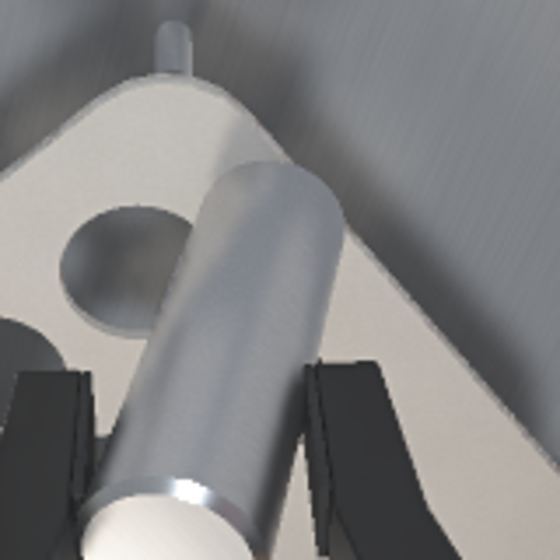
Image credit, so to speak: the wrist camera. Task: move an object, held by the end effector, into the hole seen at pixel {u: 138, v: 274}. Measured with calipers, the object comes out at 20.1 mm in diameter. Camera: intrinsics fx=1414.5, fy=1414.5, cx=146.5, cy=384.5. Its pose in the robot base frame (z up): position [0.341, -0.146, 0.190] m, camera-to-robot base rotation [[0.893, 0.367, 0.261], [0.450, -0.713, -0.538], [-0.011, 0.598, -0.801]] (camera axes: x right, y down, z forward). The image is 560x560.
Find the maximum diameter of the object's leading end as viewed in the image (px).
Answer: 128 px
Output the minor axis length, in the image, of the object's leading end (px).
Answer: 110 px
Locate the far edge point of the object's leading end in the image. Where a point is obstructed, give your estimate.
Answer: (273, 276)
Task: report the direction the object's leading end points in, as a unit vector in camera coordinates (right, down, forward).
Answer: [0.22, -0.58, 0.78]
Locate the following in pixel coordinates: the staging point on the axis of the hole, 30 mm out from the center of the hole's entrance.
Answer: (134, 402)
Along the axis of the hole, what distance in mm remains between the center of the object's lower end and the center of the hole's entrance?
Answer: 2.0 mm
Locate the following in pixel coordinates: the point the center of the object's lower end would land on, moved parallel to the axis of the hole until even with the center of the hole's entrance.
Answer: (272, 214)
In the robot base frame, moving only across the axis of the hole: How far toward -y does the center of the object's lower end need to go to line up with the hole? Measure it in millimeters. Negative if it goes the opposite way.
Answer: 17.2
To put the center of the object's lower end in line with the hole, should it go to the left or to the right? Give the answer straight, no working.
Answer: Left
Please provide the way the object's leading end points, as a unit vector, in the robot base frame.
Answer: [0.19, 0.10, -0.98]
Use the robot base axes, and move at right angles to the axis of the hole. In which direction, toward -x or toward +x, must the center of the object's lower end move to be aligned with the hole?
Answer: -x
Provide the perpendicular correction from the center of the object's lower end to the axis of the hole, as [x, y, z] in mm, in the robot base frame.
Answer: [-12.1, -17.2, 0.0]
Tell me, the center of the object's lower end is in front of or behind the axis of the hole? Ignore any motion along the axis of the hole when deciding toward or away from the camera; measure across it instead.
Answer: In front
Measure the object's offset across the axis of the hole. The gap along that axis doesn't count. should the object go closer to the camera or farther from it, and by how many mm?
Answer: farther from the camera, 8.8 mm
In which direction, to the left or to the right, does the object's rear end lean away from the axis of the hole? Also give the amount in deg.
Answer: Left, 12 degrees
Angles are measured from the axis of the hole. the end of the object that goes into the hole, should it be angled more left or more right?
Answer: left
